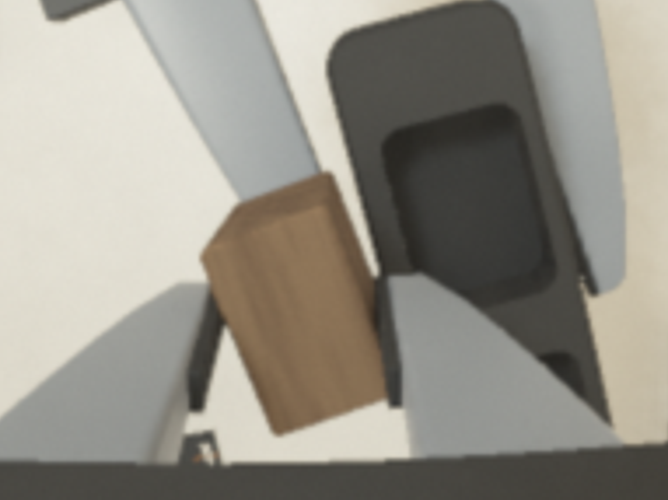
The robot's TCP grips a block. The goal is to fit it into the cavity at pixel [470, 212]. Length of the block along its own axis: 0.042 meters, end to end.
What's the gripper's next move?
Turn the block 6 deg clockwise, as seen from its rear end. Shift the block 27.8 mm right and 8.5 mm up in the image. Then guide it straight in.

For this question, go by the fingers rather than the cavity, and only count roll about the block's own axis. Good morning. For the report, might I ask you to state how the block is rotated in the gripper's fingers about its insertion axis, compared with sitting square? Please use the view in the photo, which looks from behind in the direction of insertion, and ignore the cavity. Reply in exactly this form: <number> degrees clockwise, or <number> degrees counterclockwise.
19 degrees counterclockwise

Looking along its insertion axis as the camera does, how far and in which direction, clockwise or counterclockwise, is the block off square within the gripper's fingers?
It's 19° counterclockwise off square in the fingers.

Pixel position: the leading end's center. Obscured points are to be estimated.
(311, 263)

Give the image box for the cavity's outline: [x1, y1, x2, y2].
[374, 96, 562, 324]

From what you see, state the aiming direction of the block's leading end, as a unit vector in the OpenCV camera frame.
[0.02, -0.06, 1.00]

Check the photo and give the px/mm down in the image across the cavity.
5.6

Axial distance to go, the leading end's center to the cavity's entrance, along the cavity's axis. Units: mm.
Hard to tell from nearly end-on: roughly 0 to 20 mm. A look from the side would help.

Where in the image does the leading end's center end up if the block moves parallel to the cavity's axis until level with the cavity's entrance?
(311, 260)

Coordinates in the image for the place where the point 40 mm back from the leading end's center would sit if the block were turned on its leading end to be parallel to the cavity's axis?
(301, 328)

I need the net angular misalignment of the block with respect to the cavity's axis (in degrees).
1 deg
